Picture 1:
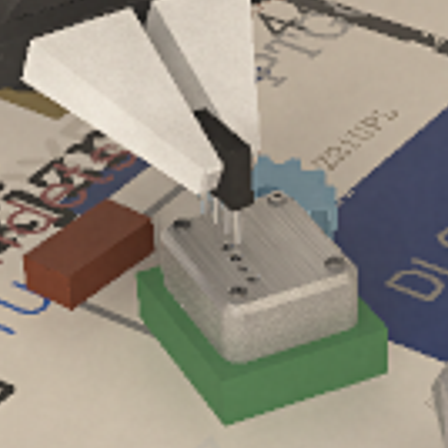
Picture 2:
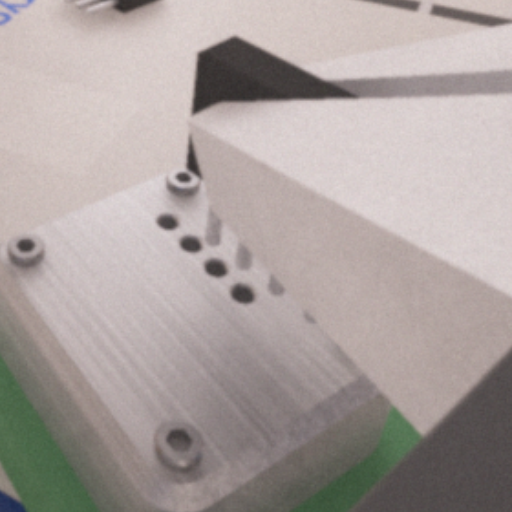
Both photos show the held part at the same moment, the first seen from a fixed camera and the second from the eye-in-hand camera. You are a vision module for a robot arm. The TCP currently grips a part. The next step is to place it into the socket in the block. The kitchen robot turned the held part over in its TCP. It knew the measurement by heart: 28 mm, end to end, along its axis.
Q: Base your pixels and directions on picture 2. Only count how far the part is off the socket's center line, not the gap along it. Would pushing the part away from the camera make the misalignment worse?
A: No
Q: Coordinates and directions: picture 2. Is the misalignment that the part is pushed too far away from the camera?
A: No
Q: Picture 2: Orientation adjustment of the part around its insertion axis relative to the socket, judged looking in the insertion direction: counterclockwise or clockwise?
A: clockwise
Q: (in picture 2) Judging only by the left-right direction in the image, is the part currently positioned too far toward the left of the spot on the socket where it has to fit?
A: No
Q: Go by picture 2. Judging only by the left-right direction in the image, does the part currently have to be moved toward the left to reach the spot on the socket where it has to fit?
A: Yes
